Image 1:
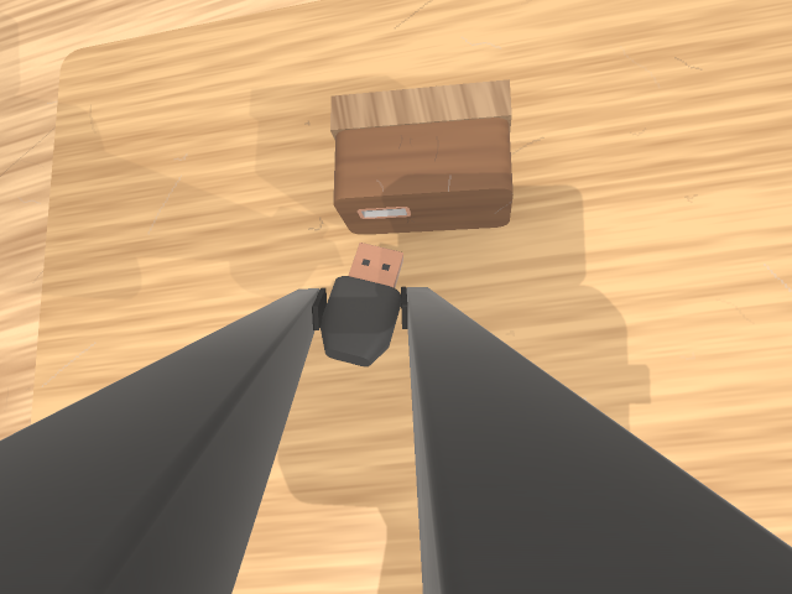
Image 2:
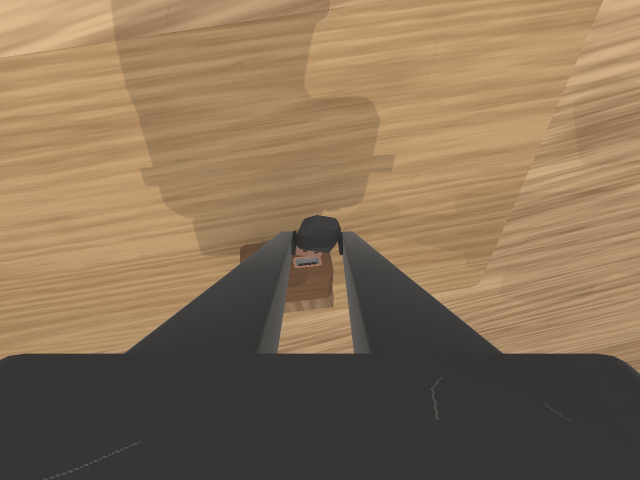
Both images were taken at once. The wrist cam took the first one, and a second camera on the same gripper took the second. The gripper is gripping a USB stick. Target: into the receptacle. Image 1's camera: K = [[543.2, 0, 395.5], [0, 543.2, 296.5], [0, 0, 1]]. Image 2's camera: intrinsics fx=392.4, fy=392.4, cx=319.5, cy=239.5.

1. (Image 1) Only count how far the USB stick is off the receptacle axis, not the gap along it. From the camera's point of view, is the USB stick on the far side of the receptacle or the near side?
The near side
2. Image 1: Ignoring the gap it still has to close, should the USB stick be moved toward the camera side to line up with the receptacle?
No
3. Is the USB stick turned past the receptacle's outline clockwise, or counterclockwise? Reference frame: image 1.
clockwise
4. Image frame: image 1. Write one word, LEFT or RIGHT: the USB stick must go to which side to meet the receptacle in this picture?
RIGHT
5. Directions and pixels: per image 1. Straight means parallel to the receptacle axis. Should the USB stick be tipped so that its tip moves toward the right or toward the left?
Its tip should move toward the left.
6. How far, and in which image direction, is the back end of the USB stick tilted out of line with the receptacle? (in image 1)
15° to the left
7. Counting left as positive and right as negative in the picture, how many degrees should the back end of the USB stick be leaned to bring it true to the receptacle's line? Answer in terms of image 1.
-15°
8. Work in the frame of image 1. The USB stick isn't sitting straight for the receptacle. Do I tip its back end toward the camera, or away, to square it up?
Away
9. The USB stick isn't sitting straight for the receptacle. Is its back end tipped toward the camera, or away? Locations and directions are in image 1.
Toward
